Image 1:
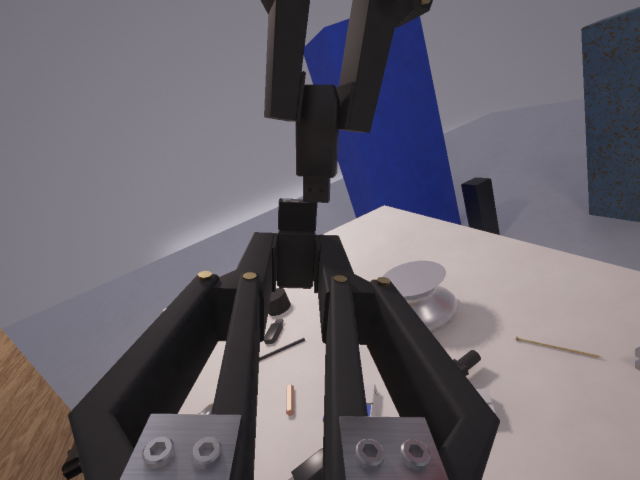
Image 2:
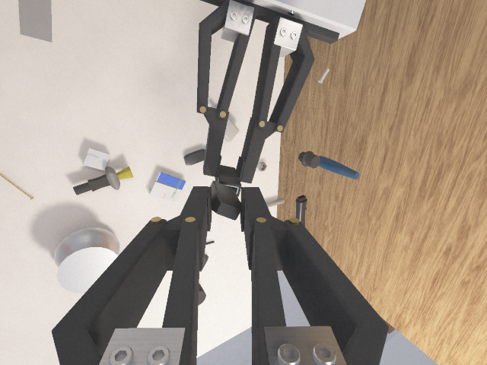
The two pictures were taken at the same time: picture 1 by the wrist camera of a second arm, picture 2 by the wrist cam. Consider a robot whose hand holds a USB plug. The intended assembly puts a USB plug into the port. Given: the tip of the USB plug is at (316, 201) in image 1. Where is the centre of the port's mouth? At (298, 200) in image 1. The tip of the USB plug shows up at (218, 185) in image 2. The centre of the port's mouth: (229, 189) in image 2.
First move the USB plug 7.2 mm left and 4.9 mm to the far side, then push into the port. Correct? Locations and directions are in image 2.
No. That move goes the wrong way. Tilt the USB plug's back end 4 degrees left and 3 degrees to the far side, pivoting on its tip. Roll it 13 degrees counterclockwise, as seen from its back end. Move the USB plug 7.2 mm right and 4.9 mm to the far side. Then push it straight in.
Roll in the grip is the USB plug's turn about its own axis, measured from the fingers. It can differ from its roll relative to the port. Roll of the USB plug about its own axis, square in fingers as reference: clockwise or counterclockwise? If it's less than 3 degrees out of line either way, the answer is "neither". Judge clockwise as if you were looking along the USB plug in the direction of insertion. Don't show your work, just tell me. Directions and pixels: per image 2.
Clockwise
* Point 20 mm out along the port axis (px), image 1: (299, 156)
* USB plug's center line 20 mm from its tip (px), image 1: (317, 156)
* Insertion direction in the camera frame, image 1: [-0.05, 0.94, 0.33]
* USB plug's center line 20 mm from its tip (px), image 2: (222, 194)
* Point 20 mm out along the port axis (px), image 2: (232, 200)
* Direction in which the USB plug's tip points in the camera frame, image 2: [-0.18, -0.34, 0.92]
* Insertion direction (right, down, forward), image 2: [-0.12, -0.41, 0.90]
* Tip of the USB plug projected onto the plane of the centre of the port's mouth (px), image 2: (218, 185)
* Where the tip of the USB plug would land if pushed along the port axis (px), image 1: (316, 202)
